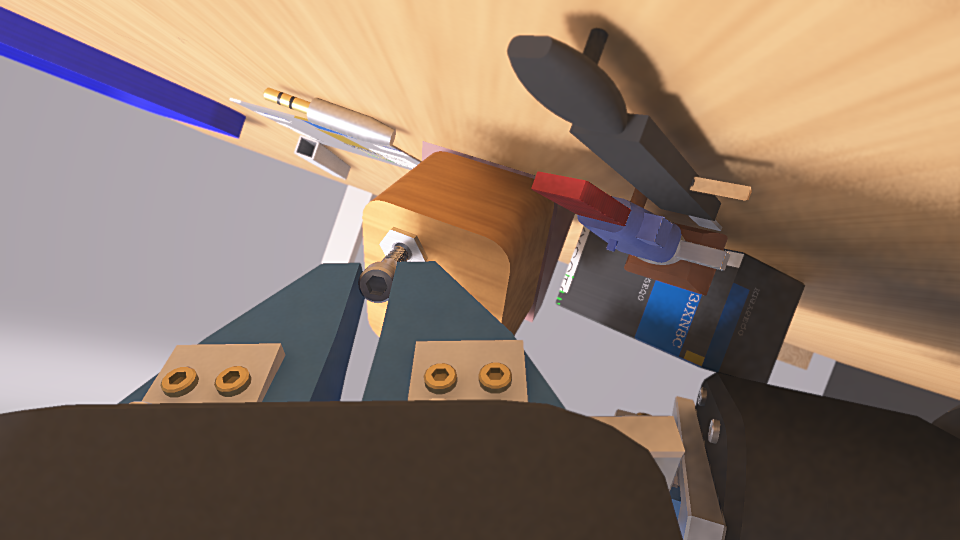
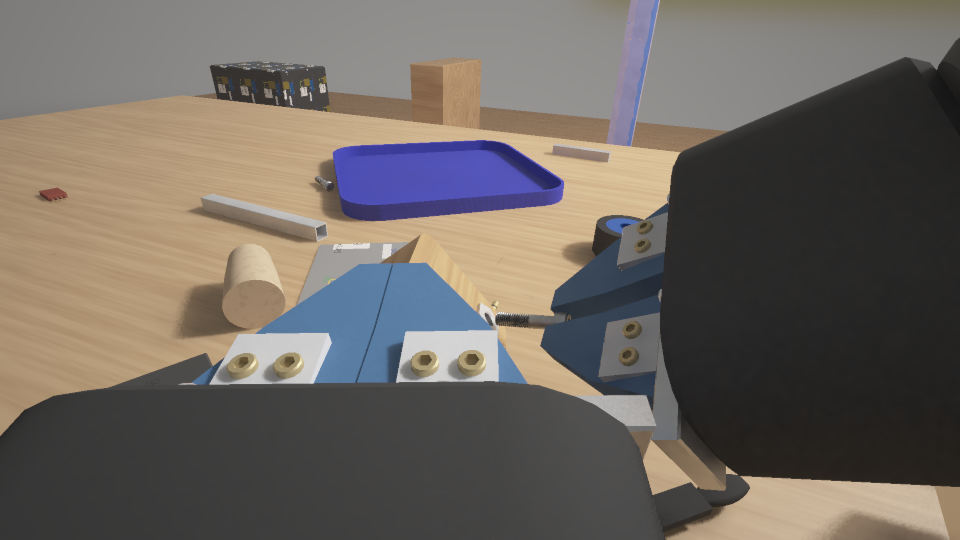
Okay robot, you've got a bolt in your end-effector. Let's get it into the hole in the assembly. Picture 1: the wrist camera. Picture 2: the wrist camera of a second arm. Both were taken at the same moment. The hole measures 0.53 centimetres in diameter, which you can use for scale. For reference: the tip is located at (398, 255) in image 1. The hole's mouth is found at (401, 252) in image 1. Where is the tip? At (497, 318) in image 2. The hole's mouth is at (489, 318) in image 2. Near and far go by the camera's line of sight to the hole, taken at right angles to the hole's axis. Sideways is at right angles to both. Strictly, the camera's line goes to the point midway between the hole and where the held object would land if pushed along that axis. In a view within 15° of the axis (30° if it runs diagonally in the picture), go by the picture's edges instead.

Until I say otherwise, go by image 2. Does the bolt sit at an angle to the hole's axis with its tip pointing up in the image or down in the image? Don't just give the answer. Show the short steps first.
Tip at (497, 318)
20 mm back along its center line: (552, 323)
If it were straight, that would be at (545, 291)
The difference has a component of 30.9 px down in the image
At about 2.99 px/mm, that's 30.9 / 2.99 = 10.3 mm
Its back end leans asin(10.3 / 20) = 31° that way, so its tip points up in the image
So: Up
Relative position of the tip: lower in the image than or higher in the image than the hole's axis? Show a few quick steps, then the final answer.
Tip at (497, 318), hole at (489, 318)
Gap along the axis ≈ 2.7 mm
Pushed straight in, it lands at (491, 322)
Its miss has a component of 3.8 px down in the image
Scale that way ≈ 2.81 px/mm
Offset = 3.8 / 2.81 = 1.4 mm
So: Lower
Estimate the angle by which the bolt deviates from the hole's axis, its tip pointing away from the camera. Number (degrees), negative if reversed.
+6
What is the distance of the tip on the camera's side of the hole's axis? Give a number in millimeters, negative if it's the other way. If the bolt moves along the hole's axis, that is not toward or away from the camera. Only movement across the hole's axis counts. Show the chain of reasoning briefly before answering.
Image 2: tip at (497, 318), hole at (489, 318)
Image 1: tip at (398, 255), hole at (401, 252)
Let g be the gap along the axis, d the offset away from image 2's camera, and s the offset downward in image 2
s ≈ 1.3 mm
In image 2 it looks 2.5 mm out along the axis: 0.93 g + 0.37 d = 2.5
In image 1 it looks 0.0 mm across the axis (down is positive): -1.0 d - 0.09 s = 0.0
Solving: g = 2.7 mm, d = -0.1 mm
So: +0.1
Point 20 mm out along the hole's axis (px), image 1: (354, 298)
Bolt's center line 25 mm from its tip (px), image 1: (377, 284)
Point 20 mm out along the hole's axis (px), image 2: (536, 291)
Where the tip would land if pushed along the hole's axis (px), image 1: (404, 250)
